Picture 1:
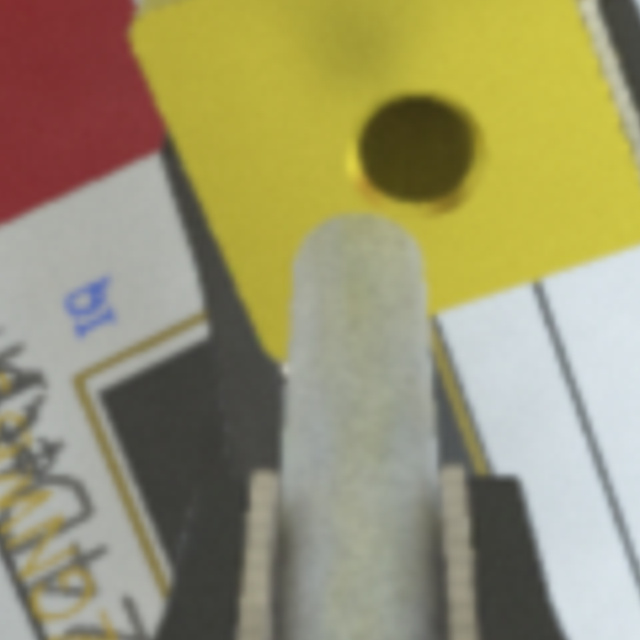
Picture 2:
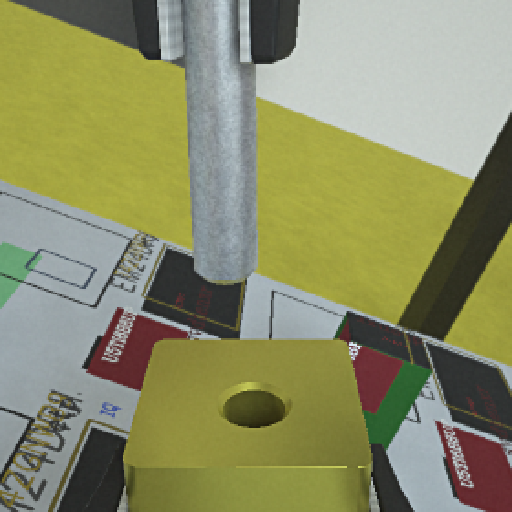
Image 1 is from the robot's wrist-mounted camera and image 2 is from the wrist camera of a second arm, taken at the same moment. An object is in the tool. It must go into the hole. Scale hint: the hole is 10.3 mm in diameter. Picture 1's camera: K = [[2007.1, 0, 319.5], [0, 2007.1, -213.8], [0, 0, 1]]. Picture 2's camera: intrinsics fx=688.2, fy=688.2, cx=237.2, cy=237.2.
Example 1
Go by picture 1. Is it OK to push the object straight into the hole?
No. Move the object 5 mm right and 1 mm away from the camera. Then push it straight in.
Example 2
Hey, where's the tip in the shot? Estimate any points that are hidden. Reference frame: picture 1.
(359, 262)
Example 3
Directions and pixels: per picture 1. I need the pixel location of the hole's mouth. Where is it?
(416, 155)
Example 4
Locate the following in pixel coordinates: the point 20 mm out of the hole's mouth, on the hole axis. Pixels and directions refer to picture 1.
(422, 267)
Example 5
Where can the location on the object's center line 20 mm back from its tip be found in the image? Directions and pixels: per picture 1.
(359, 408)
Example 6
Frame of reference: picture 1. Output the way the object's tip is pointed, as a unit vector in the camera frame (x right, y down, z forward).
[0.02, -0.25, 0.97]
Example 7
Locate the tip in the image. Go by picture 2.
(226, 275)
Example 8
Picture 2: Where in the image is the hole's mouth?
(254, 403)
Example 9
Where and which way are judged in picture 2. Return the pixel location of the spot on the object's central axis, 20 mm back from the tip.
(222, 149)
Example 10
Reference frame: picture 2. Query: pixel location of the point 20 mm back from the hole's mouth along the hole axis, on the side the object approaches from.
(252, 294)
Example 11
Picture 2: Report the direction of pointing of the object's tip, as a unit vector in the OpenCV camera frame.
[0.02, 0.92, 0.39]
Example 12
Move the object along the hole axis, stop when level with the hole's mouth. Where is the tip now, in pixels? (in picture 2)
(229, 392)
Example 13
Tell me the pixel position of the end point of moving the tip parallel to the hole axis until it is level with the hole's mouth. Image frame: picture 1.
(359, 140)
